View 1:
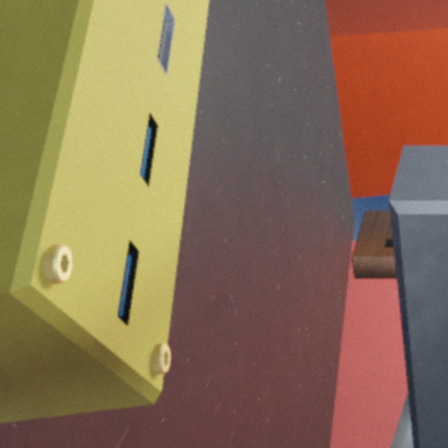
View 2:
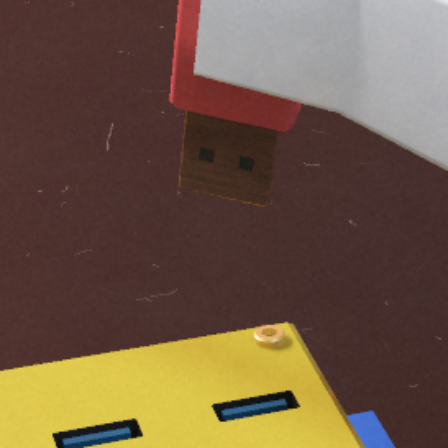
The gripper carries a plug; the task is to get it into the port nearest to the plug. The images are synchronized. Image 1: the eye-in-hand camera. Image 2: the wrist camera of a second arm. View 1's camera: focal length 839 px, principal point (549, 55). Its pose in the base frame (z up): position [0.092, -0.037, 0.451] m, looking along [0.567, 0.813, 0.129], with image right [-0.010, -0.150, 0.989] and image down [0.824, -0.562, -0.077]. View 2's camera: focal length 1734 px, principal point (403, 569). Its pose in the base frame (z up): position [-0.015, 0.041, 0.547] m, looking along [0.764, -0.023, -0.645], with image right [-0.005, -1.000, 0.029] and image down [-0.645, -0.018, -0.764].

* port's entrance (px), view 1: (128, 282)
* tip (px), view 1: (359, 243)
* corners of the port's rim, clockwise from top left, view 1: (129, 238), (139, 250), (128, 327), (116, 316)
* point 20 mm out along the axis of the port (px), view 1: (263, 268)
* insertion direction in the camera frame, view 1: [-0.99, 0.08, -0.13]
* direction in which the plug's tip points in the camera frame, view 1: [-1.00, 0.00, -0.01]
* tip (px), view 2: (225, 190)
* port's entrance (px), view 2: (256, 406)
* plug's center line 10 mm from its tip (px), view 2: (233, 121)
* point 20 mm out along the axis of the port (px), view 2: (252, 287)
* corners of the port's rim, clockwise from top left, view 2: (211, 404), (291, 389), (300, 407), (219, 422)
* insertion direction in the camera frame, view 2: [-0.03, 0.76, 0.64]
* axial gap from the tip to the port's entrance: 35 mm
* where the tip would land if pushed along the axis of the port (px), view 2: (234, 405)
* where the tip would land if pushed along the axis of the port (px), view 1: (134, 267)
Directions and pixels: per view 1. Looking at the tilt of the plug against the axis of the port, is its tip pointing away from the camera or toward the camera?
away
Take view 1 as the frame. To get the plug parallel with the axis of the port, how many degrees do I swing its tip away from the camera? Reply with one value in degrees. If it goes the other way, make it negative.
-5.8
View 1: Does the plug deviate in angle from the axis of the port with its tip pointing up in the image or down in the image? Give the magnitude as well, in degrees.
up, 5.9°
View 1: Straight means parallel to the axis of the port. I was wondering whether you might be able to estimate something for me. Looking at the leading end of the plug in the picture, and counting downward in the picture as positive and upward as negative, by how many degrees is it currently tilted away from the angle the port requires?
-5.9°
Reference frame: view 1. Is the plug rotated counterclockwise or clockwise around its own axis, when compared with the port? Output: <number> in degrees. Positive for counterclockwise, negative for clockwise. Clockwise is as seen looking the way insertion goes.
-27.7
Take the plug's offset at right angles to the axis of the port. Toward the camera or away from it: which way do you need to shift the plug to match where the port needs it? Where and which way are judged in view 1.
Toward
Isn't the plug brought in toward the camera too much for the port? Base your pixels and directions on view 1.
No
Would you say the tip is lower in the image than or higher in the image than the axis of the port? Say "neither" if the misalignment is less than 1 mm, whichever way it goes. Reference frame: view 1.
higher
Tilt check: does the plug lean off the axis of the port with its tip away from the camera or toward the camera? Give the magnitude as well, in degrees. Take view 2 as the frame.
away, 0.9°
